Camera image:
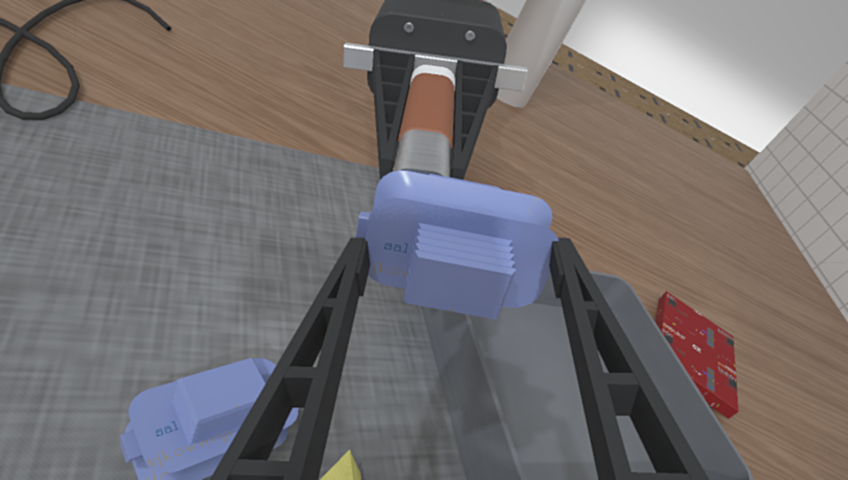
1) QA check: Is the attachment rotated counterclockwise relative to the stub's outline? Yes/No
No

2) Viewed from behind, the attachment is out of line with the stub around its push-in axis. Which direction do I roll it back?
Counterclockwise

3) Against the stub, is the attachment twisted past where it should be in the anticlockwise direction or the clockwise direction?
clockwise

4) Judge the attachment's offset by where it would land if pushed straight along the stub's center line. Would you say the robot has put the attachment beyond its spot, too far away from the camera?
Yes

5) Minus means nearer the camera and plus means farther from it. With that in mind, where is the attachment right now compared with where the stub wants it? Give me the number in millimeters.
+1.1 mm

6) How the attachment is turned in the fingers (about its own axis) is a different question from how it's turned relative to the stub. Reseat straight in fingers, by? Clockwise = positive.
-13°

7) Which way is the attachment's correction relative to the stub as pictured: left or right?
Left
